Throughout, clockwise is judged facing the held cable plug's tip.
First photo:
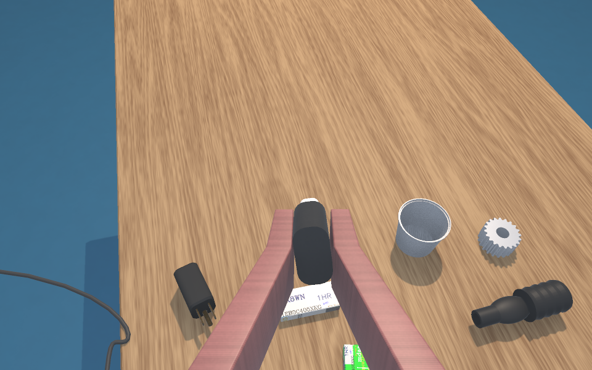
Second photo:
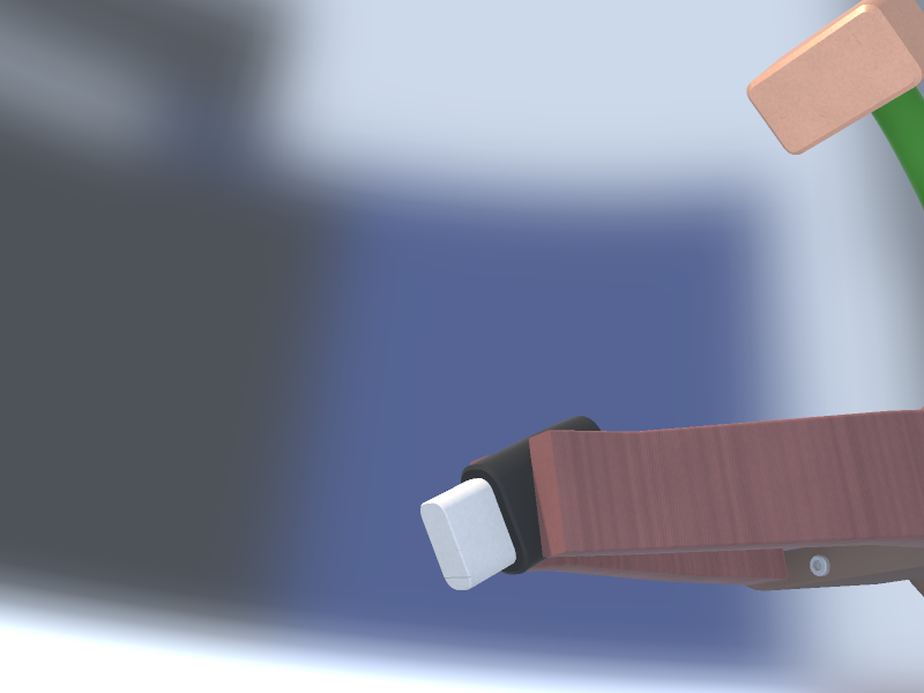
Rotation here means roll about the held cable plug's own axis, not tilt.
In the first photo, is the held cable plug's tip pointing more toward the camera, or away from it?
away
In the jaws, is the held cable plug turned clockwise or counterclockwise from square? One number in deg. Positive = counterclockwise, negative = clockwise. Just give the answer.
-7
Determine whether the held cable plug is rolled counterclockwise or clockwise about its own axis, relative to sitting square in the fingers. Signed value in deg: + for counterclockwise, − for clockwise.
-7
